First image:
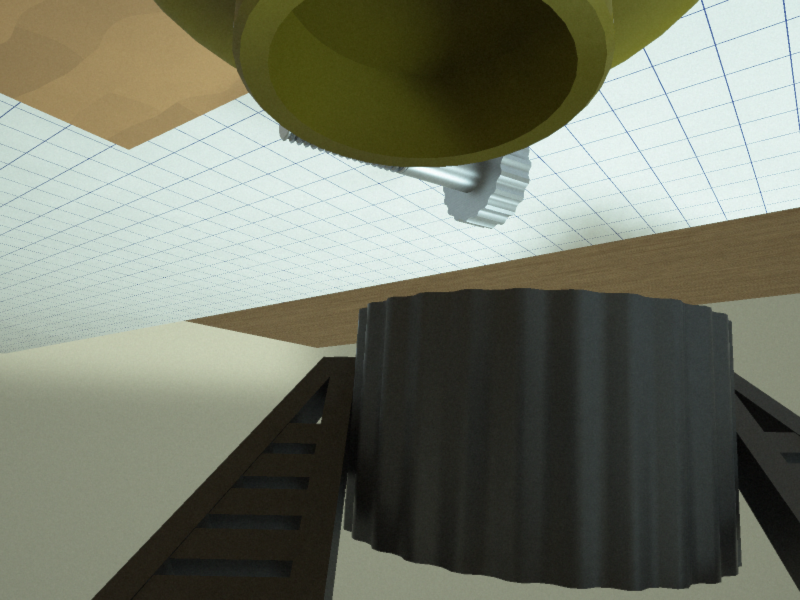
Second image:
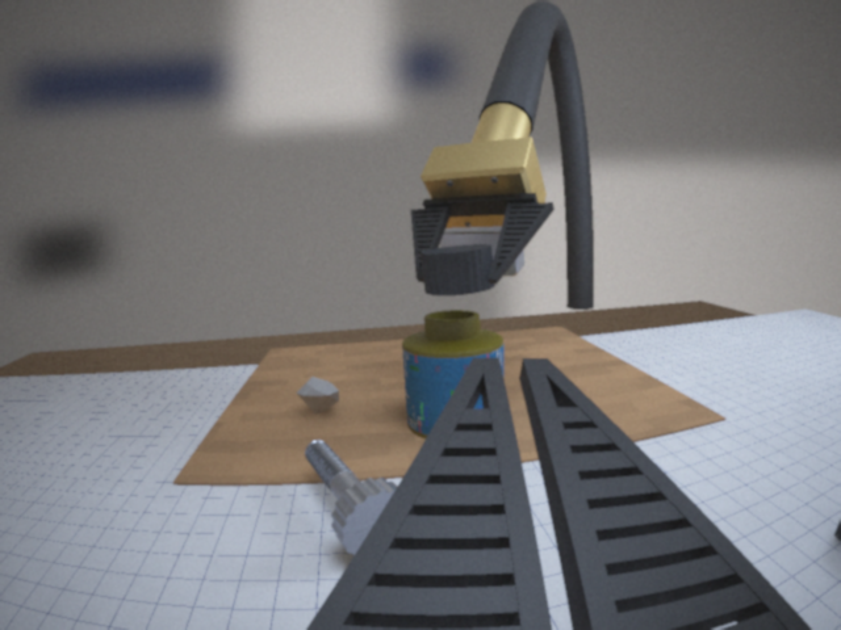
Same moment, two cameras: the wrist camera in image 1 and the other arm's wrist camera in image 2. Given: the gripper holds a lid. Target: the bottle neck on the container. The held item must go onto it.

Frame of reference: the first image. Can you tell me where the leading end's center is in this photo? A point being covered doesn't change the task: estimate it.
(532, 324)

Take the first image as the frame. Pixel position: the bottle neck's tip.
(421, 86)

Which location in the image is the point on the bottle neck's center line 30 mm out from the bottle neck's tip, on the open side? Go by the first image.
(417, 356)

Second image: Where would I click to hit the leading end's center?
(460, 288)

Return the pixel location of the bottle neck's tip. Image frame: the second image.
(451, 314)

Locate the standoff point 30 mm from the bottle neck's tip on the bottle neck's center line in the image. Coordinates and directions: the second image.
(450, 273)

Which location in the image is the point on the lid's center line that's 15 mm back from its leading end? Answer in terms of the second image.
(457, 266)

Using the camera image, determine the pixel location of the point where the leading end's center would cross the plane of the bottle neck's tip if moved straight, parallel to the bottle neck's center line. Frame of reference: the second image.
(461, 321)

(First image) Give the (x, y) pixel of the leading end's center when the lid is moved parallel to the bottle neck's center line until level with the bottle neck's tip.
(527, 170)

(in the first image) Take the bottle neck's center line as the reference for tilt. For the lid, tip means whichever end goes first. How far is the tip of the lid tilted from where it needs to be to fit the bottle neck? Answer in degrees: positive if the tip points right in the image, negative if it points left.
+3°

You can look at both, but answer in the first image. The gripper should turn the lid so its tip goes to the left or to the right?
So the tip goes to the left.

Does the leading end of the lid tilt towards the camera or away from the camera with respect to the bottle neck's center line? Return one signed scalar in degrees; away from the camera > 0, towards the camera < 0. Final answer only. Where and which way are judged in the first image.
-3

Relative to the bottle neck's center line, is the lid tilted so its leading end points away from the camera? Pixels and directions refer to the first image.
No

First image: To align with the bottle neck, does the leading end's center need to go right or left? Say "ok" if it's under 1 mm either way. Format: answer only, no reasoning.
Left

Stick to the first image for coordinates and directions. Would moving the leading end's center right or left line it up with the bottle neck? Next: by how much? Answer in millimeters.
13 mm left

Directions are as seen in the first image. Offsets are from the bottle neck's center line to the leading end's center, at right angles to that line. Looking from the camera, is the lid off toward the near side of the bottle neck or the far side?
Far side

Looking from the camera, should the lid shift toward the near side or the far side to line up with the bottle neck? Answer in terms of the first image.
Near side

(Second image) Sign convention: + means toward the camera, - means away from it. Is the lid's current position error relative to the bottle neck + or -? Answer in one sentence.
The error is +.

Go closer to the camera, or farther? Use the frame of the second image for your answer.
Farther.
